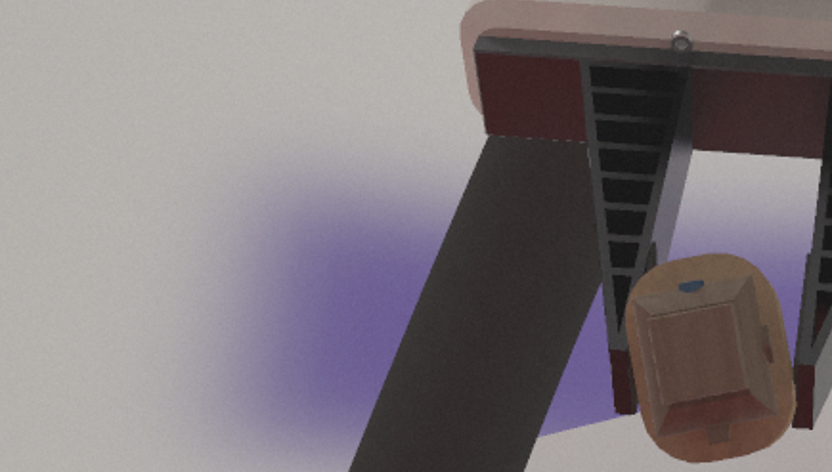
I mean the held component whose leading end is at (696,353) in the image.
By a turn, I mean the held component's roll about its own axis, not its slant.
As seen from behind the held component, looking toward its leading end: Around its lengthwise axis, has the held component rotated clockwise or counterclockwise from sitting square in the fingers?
Clockwise
